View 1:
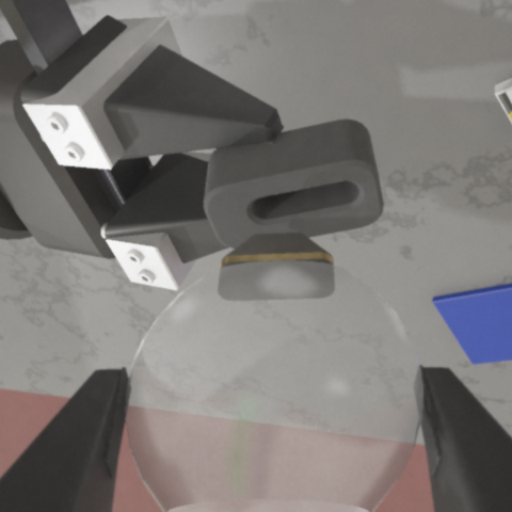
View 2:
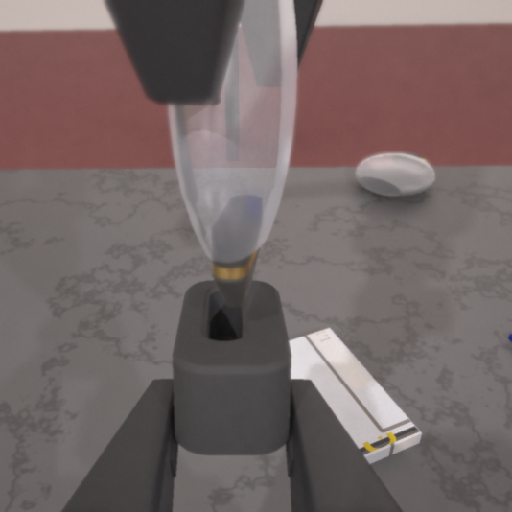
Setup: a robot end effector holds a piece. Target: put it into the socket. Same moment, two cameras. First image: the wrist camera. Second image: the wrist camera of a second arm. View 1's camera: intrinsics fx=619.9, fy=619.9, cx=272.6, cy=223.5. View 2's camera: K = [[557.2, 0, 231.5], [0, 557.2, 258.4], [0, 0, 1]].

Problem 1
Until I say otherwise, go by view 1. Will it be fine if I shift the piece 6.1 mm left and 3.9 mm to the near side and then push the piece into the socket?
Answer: No. That move goes the wrong way. Swing the piece's back end 2° right, pivoting on its leading end. Turn it 9° counterclockwise, as seen from its back end. Move the piece 6.1 mm right and 3.9 mm to the near side. Then push it straight in.
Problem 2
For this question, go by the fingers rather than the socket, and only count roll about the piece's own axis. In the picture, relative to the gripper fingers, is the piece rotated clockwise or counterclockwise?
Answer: It's rotated counterclockwise.
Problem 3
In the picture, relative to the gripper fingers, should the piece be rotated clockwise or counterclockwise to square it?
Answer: It should be rotated clockwise.
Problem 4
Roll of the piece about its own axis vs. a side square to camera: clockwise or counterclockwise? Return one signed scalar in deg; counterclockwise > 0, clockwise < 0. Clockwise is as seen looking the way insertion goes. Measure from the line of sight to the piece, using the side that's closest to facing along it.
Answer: +6
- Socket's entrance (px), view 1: (304, 203)
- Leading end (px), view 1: (277, 238)
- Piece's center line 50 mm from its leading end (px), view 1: (269, 465)
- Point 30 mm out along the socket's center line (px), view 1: (312, 312)
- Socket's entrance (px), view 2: (225, 309)
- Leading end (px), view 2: (239, 292)
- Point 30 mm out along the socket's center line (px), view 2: (224, 151)
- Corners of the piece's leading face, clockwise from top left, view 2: (236, 279), (252, 280), (243, 307), (225, 306)
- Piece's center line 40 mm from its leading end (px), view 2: (238, 48)
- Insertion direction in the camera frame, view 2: [0.00, 0.94, 0.33]
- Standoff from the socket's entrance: 6.3 mm
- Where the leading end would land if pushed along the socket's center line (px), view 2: (239, 325)
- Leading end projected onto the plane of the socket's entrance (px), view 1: (277, 218)
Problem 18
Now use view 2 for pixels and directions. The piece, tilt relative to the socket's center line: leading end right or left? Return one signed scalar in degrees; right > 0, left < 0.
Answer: 0
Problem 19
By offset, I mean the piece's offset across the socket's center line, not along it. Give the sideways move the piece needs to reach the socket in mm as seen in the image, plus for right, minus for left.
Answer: -2.6 mm
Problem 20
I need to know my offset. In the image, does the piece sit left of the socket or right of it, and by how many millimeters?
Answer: Right of it, 2.6 mm
